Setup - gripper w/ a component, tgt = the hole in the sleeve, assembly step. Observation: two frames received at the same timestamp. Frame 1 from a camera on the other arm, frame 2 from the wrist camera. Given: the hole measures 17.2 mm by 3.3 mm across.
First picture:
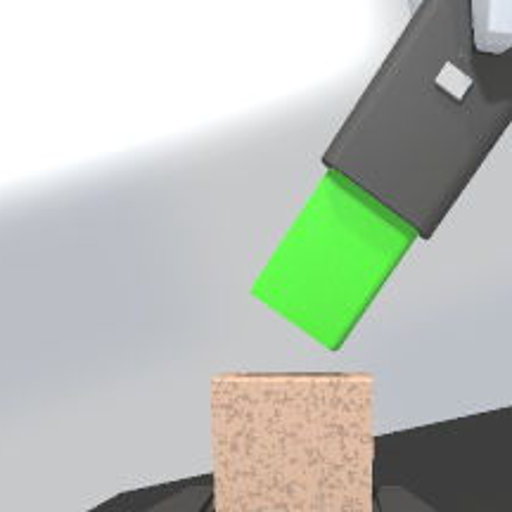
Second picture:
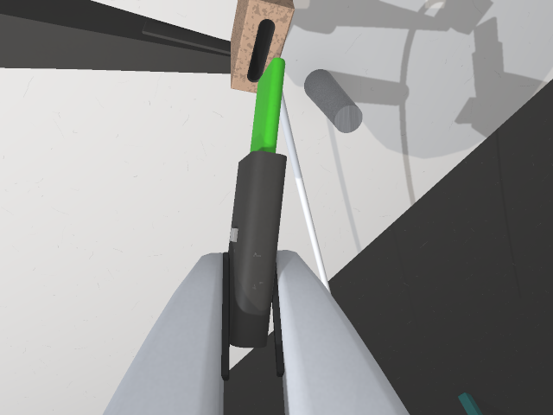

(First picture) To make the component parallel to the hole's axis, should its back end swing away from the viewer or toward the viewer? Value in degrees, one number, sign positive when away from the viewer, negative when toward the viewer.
3.0
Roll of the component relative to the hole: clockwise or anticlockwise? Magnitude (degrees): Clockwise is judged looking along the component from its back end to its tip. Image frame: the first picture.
Clockwise, 1.9°
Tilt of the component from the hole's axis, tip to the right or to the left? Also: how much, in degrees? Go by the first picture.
Left, 34.8°
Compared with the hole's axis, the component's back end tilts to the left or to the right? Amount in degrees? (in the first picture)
Right, 34.8°
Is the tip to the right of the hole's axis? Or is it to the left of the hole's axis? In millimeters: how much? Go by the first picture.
0.0 mm
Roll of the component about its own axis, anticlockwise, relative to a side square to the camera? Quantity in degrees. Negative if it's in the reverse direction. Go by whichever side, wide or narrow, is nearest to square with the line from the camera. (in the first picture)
-2.4
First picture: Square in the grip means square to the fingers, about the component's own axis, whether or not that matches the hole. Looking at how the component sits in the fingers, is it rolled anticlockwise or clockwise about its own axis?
Clockwise
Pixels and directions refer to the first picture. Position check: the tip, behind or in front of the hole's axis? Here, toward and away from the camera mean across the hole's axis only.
Behind
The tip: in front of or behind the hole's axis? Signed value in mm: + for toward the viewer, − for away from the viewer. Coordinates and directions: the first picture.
-2.3
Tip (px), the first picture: [293, 322]
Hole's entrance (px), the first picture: [293, 375]
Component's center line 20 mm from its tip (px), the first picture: [365, 214]
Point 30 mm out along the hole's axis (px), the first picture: [291, 175]
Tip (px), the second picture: [270, 71]
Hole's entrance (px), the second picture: [260, 53]
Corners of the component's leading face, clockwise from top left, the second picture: [274, 56], [286, 59], [268, 84], [257, 82]
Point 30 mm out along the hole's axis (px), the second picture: [267, 128]
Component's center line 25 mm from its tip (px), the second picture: [259, 169]
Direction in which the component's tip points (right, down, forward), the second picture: [0.11, -0.99, 0.08]
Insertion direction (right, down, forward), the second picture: [-0.08, -0.79, 0.61]
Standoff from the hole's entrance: 8.1 mm
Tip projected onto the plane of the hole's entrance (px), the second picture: [268, 54]
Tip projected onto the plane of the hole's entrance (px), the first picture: [293, 373]
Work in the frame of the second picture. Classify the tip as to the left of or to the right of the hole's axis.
Right
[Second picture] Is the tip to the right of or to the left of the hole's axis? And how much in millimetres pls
Right, 2.2 mm
